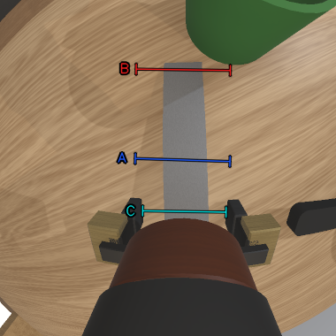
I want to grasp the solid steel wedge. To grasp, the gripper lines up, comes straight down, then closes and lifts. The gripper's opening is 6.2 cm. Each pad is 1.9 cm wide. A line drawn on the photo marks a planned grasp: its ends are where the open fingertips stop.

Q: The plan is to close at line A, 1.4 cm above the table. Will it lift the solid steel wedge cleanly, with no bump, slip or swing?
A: Yes
